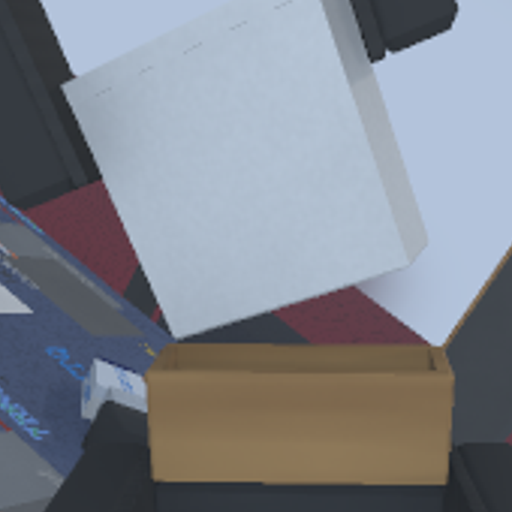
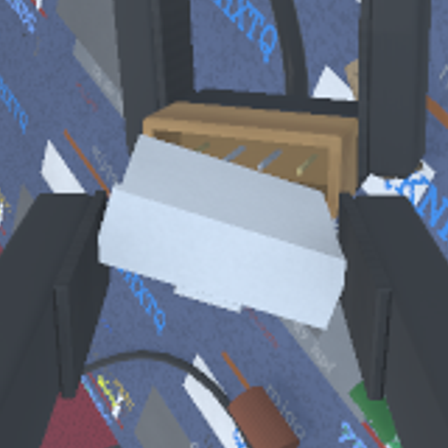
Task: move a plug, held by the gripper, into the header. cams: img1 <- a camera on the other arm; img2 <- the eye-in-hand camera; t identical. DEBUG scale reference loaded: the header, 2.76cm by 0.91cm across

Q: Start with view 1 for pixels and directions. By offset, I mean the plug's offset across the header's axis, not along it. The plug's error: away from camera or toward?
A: Away from the camera.

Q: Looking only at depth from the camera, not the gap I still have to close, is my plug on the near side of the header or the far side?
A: It's on the far side.

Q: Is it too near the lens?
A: No

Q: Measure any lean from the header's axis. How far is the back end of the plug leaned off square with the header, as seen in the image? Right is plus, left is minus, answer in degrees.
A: -21.2°

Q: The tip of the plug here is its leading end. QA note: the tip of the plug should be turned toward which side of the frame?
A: Left
